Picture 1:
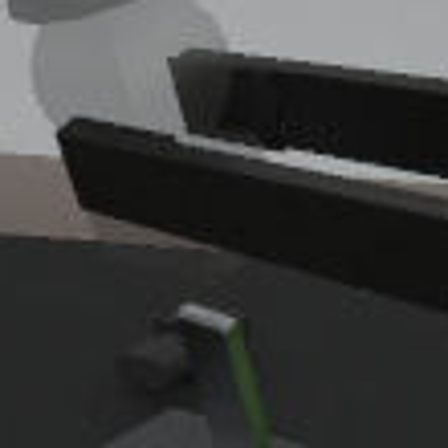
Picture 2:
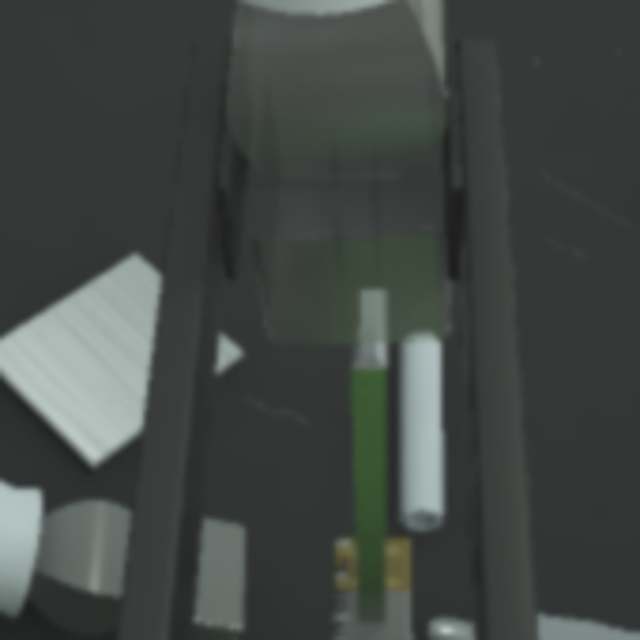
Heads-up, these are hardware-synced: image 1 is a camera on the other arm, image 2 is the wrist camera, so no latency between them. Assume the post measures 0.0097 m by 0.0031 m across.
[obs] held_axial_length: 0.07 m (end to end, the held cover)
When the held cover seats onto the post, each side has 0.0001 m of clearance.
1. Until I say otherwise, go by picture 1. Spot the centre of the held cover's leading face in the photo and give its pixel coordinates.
[194, 238]
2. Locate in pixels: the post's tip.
[204, 313]
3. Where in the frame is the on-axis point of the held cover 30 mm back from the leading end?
[114, 30]
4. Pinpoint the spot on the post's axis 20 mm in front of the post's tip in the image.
[169, 191]
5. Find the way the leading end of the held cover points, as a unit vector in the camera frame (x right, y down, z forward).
[0.28, 0.79, 0.55]
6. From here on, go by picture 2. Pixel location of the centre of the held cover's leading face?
[361, 252]
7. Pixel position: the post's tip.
[368, 322]
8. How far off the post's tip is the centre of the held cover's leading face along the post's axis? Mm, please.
13.7 mm
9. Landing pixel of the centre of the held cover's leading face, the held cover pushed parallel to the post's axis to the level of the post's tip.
[362, 347]
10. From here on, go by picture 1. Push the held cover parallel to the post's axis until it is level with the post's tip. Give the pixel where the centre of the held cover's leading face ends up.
[217, 320]
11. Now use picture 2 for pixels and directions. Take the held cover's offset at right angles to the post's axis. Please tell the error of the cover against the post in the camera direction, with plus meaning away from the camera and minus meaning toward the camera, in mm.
-3.0 mm
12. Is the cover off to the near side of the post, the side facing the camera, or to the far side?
near
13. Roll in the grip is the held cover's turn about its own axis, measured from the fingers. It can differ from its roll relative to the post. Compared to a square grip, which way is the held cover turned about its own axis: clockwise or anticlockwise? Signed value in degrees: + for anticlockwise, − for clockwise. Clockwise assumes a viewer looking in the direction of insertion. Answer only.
0
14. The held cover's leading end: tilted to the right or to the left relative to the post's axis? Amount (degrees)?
Right, 3 degrees
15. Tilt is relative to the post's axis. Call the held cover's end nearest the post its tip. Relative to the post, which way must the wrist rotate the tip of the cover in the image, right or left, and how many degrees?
Left, 3 degrees
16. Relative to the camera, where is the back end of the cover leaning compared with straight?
Away from the camera
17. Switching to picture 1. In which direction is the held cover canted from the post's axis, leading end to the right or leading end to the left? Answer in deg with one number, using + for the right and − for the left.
4
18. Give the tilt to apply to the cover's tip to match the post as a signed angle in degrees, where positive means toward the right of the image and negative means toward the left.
-4°
